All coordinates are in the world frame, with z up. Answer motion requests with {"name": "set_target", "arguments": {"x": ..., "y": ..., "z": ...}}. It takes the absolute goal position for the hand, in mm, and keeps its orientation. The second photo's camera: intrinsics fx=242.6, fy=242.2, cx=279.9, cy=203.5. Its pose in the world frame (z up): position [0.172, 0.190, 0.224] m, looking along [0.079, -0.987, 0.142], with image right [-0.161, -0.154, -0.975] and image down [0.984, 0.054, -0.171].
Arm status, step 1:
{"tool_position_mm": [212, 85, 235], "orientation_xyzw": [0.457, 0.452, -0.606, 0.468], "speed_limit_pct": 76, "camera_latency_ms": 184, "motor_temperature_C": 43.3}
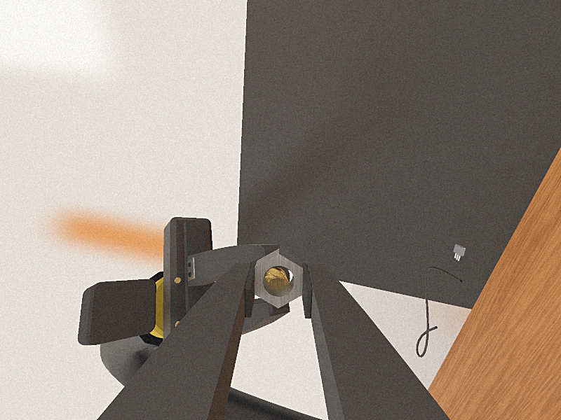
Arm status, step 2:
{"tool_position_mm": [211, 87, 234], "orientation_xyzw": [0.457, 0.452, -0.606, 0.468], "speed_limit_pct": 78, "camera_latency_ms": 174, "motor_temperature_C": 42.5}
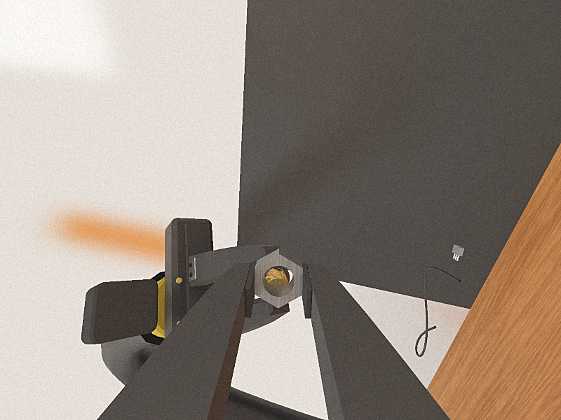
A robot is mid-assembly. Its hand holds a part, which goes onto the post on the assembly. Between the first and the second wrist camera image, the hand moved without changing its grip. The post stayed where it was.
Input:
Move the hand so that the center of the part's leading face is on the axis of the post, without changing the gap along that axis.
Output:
{"name": "set_target", "arguments": {"x": 219, "y": 88, "z": 233}}

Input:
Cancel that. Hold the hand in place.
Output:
{"name": "set_target", "arguments": {"x": 211, "y": 87, "z": 234}}

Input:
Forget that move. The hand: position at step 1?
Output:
[212, 85, 235]
